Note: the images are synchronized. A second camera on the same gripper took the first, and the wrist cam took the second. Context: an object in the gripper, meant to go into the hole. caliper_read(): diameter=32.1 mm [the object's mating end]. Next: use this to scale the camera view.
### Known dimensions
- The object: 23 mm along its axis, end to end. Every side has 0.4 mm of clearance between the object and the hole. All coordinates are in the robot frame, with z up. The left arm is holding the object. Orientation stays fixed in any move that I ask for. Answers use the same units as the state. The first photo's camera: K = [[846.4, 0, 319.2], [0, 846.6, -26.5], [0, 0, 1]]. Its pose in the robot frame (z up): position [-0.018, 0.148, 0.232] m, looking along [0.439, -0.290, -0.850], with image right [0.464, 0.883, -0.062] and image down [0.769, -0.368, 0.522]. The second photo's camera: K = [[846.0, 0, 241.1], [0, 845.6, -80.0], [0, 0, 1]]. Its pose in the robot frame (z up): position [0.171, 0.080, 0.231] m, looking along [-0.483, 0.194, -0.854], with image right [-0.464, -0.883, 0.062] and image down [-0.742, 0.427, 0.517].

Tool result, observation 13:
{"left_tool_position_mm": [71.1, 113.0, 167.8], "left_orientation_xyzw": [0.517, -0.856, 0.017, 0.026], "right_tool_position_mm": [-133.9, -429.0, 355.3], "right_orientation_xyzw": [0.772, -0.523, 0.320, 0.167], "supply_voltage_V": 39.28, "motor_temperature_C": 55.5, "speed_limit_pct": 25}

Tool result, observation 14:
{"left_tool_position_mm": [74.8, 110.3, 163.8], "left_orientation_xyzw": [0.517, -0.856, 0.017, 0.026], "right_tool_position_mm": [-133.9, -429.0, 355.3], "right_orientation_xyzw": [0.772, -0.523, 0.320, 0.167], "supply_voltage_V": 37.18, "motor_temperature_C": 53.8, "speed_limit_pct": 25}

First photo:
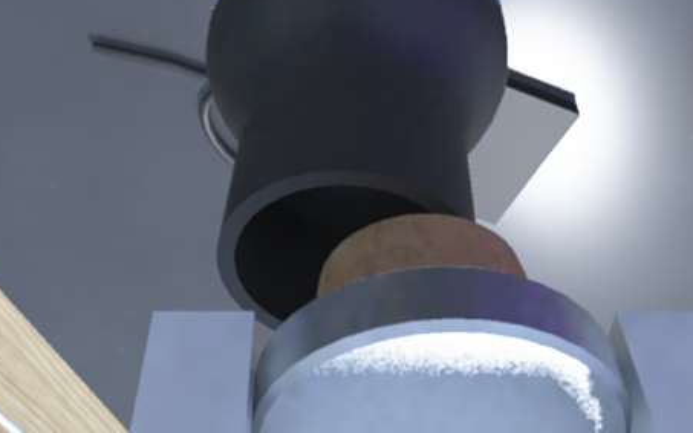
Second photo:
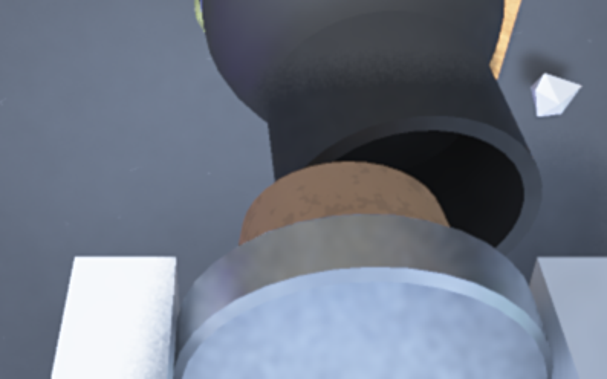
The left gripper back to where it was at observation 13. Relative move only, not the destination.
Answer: [-3.7, 2.7, 4.0]
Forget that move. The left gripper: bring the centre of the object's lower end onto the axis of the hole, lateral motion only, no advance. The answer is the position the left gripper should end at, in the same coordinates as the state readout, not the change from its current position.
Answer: [70.1, 100.9, 163.8]
